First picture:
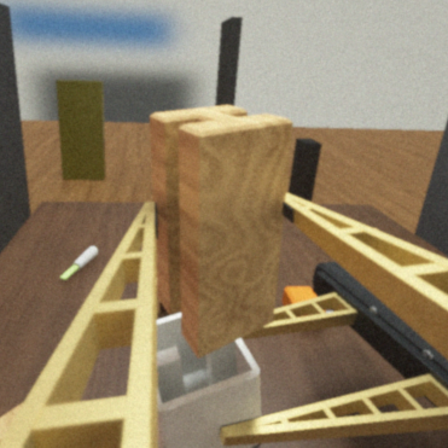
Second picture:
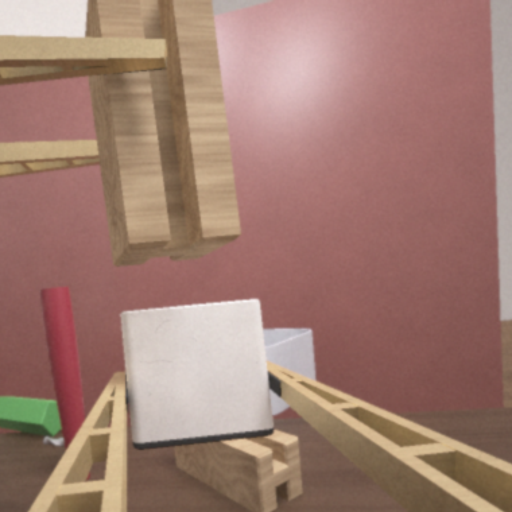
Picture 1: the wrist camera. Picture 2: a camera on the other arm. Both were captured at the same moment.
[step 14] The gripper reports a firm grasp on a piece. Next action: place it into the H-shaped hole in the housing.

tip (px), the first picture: (212, 311)
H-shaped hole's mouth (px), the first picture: (192, 347)
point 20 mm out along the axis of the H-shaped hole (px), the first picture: (188, 311)
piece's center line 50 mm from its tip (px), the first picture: (214, 206)
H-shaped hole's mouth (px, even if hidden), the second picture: (182, 312)
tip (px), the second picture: (170, 254)
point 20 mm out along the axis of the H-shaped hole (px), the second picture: (177, 259)
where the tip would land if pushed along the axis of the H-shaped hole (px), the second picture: (176, 310)
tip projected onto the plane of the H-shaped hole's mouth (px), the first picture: (215, 346)
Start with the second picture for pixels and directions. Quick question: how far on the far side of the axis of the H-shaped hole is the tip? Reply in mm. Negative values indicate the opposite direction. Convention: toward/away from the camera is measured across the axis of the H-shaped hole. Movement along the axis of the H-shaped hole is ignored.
-10.1
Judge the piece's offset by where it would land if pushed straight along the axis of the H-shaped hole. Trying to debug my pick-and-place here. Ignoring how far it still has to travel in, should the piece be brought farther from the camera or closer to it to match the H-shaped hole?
Farther
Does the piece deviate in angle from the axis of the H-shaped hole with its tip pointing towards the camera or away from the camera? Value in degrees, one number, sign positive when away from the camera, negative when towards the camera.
4.8
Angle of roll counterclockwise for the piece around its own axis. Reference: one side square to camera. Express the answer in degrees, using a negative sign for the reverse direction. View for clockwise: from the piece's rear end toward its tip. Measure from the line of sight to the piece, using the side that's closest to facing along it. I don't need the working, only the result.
17.9
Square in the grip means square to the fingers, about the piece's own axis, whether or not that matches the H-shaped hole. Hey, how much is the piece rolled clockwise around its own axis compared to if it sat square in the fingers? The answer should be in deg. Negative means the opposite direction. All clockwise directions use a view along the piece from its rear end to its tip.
-23.0
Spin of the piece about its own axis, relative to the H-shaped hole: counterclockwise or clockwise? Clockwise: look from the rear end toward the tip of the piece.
counterclockwise
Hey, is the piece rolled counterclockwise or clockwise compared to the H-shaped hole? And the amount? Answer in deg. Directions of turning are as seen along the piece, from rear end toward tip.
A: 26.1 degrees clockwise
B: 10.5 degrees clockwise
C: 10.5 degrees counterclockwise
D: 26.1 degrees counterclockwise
C
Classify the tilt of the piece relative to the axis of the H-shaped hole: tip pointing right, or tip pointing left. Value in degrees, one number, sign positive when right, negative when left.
1.6
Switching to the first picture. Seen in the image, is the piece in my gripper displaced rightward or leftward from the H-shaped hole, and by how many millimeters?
Rightward, 10.3 mm
